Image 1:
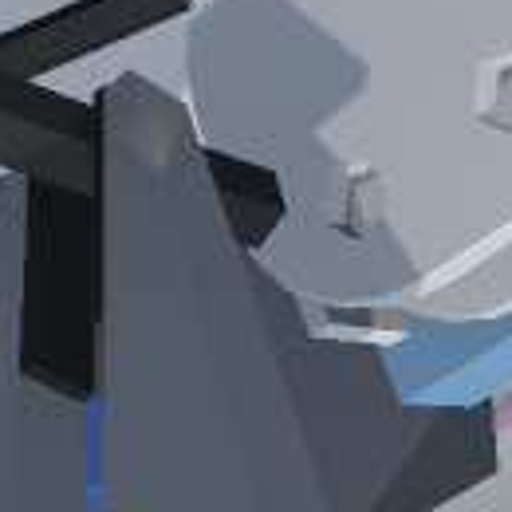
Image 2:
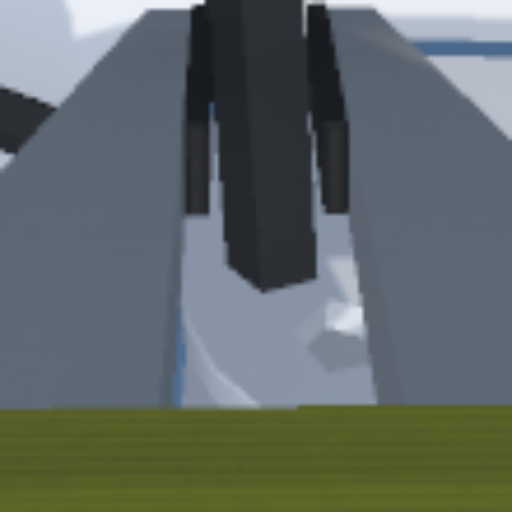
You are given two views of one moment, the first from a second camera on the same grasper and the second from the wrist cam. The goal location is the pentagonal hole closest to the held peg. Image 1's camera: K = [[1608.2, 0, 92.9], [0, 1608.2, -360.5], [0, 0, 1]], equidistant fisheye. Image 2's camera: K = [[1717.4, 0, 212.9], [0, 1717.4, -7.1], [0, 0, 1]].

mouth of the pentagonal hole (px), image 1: (353, 199)
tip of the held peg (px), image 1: (261, 211)
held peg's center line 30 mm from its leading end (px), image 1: (30, 132)
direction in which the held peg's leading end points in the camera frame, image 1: [0.78, 0.44, 0.45]
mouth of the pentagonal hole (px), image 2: (343, 335)
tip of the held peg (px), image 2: (276, 266)
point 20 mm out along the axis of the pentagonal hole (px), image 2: (353, 179)
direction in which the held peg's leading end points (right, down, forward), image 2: [0.07, 0.88, 0.47]
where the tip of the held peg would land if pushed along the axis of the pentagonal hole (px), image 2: (274, 324)
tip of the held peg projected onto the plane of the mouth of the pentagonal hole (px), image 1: (306, 220)
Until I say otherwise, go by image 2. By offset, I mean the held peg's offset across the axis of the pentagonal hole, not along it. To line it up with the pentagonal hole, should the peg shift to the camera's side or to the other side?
the camera's side
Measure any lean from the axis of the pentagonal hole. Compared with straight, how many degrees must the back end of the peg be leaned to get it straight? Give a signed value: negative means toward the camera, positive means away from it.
-9.4°
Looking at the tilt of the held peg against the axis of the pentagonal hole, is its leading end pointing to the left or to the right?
right
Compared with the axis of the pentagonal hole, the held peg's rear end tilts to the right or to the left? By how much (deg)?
left, 4.4°
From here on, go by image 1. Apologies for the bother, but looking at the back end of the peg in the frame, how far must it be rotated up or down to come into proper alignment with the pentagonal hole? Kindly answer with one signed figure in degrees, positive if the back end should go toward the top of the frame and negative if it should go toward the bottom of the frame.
-4.5°
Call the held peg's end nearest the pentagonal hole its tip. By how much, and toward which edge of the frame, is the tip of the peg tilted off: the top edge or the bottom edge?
4.5° toward the bottom edge
